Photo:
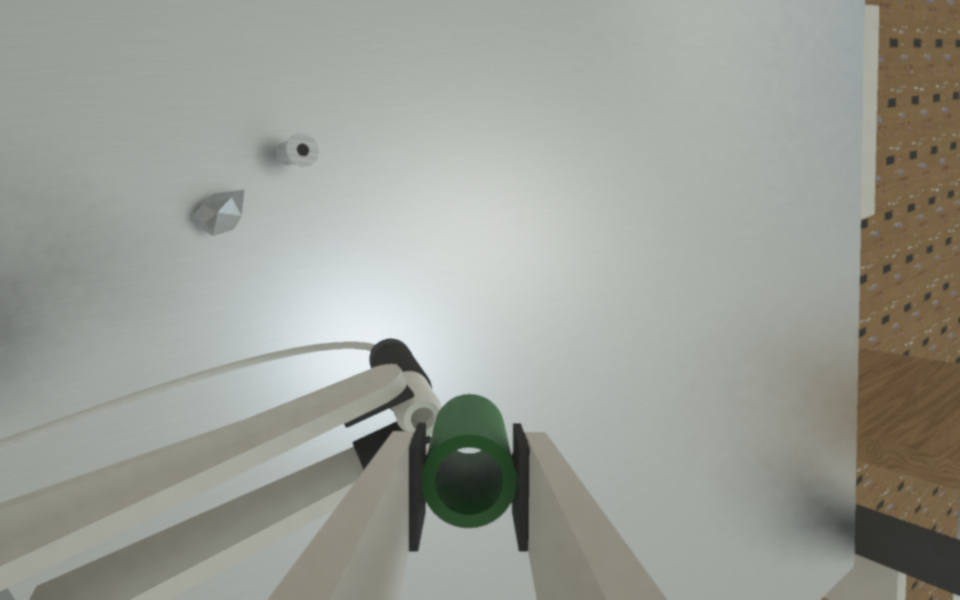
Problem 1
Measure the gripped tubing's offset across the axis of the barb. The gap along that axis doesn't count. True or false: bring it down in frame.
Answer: False
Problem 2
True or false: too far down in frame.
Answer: True
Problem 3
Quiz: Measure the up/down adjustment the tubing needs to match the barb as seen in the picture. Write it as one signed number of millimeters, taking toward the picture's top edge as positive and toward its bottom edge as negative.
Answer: +2.3 mm
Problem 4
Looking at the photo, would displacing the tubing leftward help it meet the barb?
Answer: Yes
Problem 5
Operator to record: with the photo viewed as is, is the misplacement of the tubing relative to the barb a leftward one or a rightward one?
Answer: Rightward
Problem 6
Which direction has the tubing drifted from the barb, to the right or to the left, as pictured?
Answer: It has drifted to the right.
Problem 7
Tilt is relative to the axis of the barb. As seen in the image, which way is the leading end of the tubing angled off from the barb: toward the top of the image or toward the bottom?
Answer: bottom
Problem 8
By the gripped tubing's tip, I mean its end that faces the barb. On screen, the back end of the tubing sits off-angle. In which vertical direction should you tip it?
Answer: Down
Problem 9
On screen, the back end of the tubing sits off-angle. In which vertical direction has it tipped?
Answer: Up
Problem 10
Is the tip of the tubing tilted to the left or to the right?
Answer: The tip is tilted to the right.
